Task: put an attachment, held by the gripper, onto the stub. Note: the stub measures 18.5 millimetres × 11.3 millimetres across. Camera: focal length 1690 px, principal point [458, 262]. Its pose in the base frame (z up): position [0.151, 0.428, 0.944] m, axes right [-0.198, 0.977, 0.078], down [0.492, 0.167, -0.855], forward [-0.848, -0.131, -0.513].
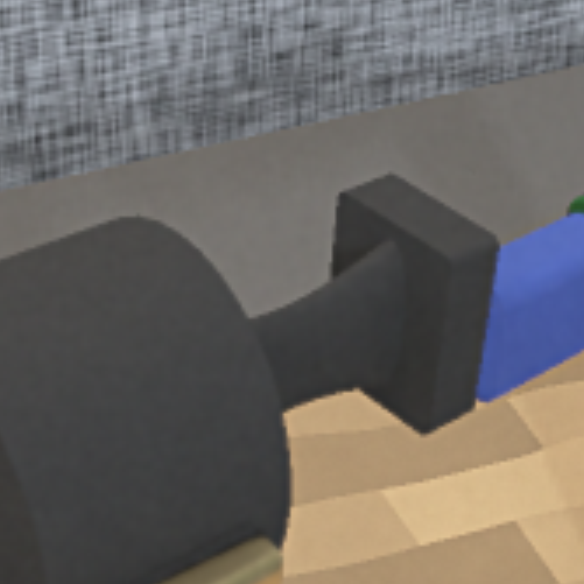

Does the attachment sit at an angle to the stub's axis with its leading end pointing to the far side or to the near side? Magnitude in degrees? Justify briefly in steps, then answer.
If it were straight, the attachment would be seen about 51° from end-on
It's seen about 51° from end-on
Its rear end leans 51 - 51 = 0°
Answer: 0°

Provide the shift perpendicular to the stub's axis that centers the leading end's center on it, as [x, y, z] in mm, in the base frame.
[2.5, 3.8, -6.1]

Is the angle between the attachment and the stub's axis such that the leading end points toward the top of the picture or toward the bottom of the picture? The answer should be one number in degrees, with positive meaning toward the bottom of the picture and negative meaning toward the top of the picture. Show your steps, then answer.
Leading end at [432, 292]
50 mm back along its center line: [124, 433]
If it were straight, that would be at [124, 437]
The difference has a component of 4.1 px toward the top of the picture
At about 8.7 px/mm, that's 4.1 / 8.7 = 0.5 mm
Its rear end leans asin(0.5 / 50) = 1° that way, so its leading end points toward the bottom of the picture
Answer: 1

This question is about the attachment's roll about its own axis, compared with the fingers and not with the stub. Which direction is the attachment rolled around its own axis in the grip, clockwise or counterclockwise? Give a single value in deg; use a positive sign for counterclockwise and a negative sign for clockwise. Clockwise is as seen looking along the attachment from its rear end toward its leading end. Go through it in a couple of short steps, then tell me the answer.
Across its leading end, its midline runs from [420, 377] to [444, 202]
Square in the fingers, that would run from [420, 377] to [444, 202]
So it's rolled about 0°
Answer: 0

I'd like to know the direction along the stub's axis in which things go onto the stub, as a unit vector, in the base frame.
[-0.84, 0.54, 0.00]

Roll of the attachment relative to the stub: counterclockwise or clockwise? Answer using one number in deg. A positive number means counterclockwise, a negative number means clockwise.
-3

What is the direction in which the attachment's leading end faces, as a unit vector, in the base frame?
[-0.84, 0.54, -0.01]

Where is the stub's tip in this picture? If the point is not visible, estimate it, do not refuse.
[460, 341]

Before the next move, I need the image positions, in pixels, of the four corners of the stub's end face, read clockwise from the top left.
[444, 283], [485, 307], [476, 398], [437, 374]

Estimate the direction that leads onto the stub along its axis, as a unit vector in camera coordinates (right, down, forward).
[0.70, -0.32, 0.64]

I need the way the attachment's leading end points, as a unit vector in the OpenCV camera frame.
[0.70, -0.31, 0.65]

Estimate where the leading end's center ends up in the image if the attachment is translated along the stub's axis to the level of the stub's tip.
[439, 289]
